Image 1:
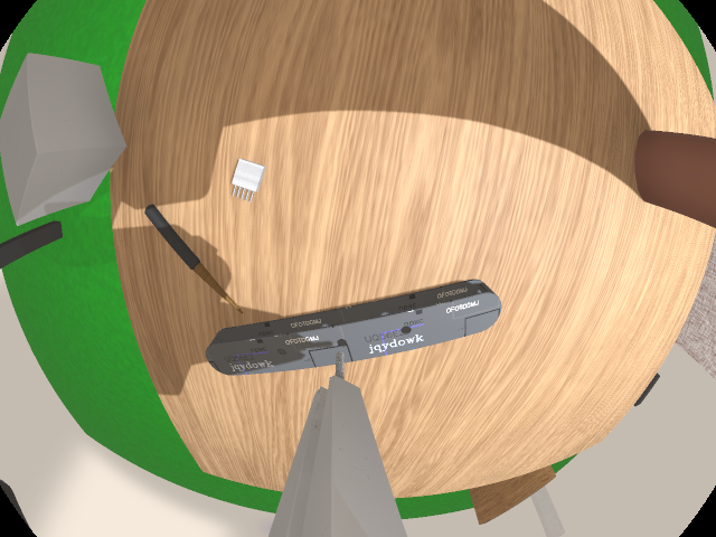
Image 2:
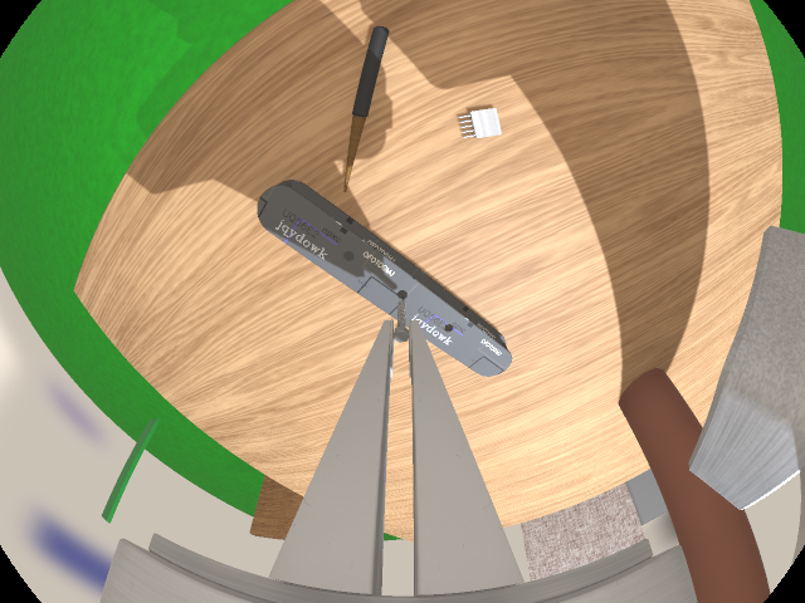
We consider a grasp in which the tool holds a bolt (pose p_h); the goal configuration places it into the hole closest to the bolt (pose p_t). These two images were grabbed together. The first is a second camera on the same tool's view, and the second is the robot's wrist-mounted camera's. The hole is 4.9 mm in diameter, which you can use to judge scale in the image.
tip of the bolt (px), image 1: [340, 354]
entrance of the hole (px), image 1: [341, 343]
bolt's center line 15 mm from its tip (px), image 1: [339, 375]
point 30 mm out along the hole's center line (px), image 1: [340, 385]
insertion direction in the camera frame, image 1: [-0.03, -0.38, 0.93]
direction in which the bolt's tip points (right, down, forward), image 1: [-0.03, -0.38, 0.93]
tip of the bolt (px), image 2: [401, 303]
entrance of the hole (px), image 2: [402, 294]
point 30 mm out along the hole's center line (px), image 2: [401, 330]
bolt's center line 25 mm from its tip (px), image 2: [401, 335]
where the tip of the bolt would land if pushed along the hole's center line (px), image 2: [401, 294]
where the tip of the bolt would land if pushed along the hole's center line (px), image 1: [340, 343]
